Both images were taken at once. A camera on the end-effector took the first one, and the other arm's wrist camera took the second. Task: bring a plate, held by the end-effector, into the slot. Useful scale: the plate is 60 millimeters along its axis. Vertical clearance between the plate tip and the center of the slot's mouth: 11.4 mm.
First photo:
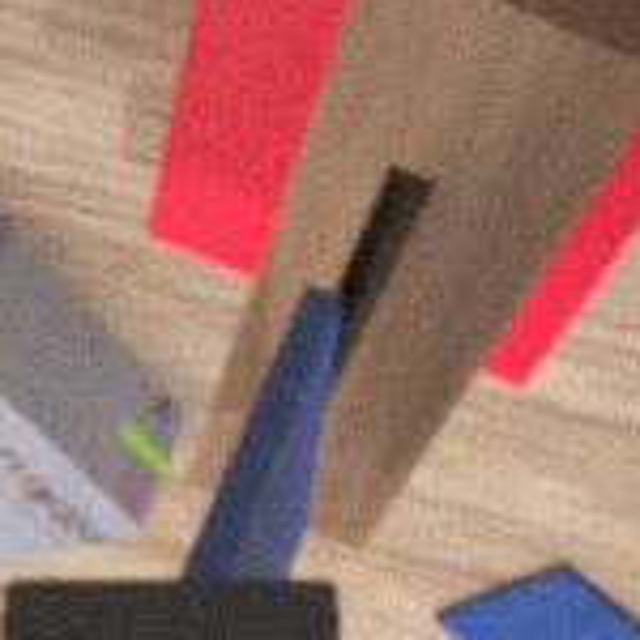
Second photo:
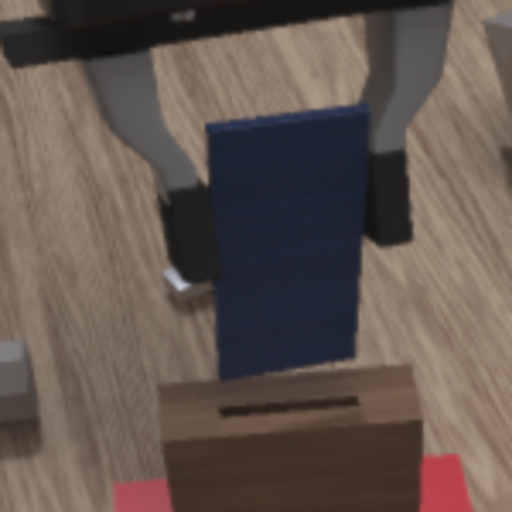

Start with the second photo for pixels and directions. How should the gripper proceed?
Swing the plate's tail end 3 deg to the left and 3 deg away from the viewer, pivoting on its leading end. Turn it 11 deg clockwise, as seen from its tail end. Then push it straight in.
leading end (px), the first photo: [305, 426]
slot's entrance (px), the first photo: [344, 322]
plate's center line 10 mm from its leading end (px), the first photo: [264, 526]
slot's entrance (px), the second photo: [289, 406]
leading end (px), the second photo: [287, 367]
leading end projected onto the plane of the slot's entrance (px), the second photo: [289, 407]
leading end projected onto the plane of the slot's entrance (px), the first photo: [342, 321]
